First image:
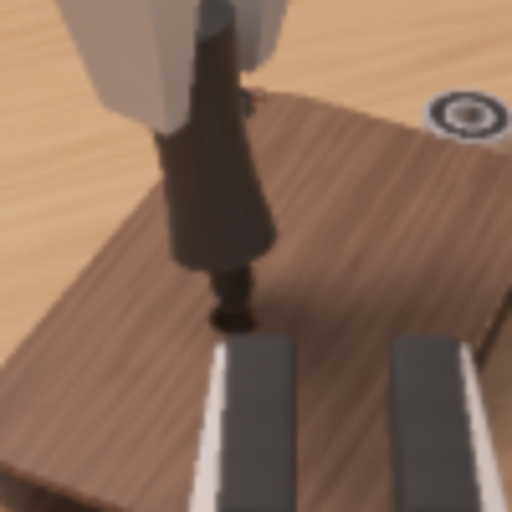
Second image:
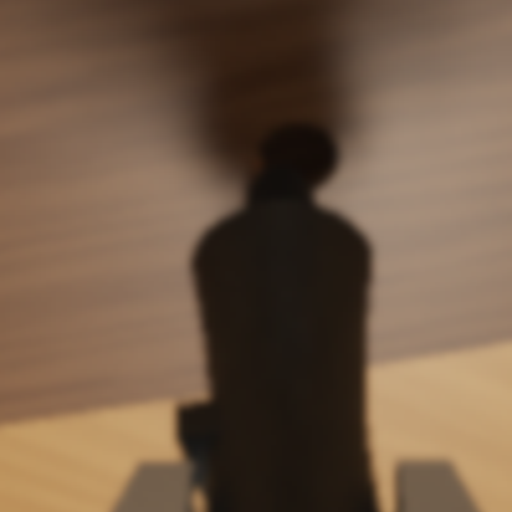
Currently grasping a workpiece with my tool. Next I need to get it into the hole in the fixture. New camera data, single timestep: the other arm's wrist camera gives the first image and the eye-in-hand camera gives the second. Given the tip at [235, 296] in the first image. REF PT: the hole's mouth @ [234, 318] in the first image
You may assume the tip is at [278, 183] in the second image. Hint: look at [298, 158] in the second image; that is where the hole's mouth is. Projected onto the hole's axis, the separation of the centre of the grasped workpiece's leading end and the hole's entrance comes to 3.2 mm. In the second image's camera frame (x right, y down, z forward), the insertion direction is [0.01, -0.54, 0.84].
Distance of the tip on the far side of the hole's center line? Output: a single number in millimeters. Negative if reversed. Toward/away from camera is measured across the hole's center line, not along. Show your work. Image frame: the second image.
The second image: tip at [278, 183], hole at [298, 158]
The first image: tip at [235, 296], hole at [234, 318]
Let g be the gap along the axis, d the offset away from the second image's camera, and s the offset to the right in the second image
s ≈ -2.3 mm
In the second image it looks 2.8 mm out along the axis: 0.52 g + 0.86 d + 0.01 s = 2.8
In the first image it looks 4.1 mm out along the axis: 0.74 g + 0.39 d - 0.55 s = 4.1
Solving: g = 3.1 mm, d = 1.4 mm
=> 1.4
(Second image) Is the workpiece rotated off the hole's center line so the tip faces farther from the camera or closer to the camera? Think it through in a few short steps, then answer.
Tip at [278, 183]
30 mm back along its center line: [287, 391]
If it were straight, that would be at [278, 343]
The difference has a component of 52.5 px farther from the camera
At about 7.75 px/mm, that's 52.5 / 7.75 = 6.8 mm
Its tail end leans asin(6.8 / 30) = 13° that way, so its tip points closer to the camera
=> Closer
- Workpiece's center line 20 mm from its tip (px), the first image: [216, 206]
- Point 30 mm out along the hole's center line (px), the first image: [237, 190]
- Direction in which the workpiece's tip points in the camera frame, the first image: [0.15, 0.76, 0.63]
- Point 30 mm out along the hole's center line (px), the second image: [301, 313]
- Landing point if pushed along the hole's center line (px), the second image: [278, 168]
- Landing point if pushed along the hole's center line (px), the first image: [235, 309]
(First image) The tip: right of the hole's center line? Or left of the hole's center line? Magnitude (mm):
0.2 mm right
